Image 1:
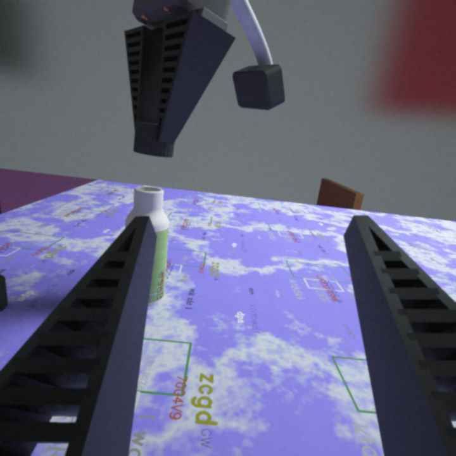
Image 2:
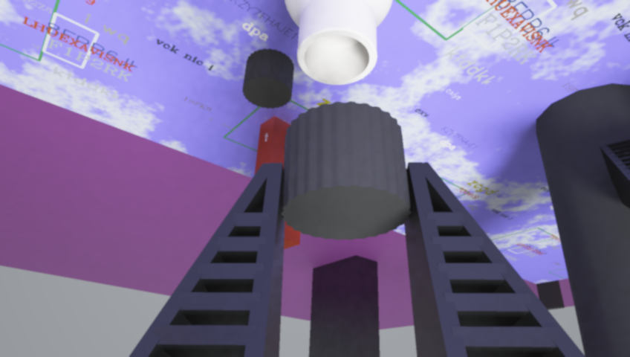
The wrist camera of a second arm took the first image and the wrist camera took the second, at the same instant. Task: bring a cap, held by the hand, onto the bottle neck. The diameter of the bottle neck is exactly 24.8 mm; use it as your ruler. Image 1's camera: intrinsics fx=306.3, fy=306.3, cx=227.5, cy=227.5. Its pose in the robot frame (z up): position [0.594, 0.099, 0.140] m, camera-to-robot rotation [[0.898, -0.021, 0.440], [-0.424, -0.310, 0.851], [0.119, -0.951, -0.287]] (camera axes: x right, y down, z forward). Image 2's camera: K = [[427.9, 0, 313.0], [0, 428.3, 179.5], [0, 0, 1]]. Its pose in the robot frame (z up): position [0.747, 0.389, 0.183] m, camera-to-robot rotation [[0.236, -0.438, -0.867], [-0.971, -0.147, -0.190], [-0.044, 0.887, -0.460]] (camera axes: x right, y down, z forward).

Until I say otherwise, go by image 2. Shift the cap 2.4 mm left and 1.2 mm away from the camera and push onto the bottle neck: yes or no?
No. Swing the cap's back end 2° left and 2° away from the camera, pivoting on its leading end. Then make that move, and push it straight on.
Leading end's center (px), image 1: [153, 154]
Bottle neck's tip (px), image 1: [149, 189]
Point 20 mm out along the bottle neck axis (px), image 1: [150, 165]
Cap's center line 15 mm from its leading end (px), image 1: [155, 135]
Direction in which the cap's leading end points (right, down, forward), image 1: [-0.17, 0.94, 0.29]
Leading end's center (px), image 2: [343, 139]
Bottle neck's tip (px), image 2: [336, 59]
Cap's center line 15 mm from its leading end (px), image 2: [344, 186]
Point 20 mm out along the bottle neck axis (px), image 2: [335, 112]
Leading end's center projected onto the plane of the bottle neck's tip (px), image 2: [344, 57]
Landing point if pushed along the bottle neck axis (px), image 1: [151, 189]

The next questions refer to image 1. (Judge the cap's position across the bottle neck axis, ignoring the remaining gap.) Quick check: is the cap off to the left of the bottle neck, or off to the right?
It's off to the right.

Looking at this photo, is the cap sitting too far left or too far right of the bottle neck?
It's sitting too far right.
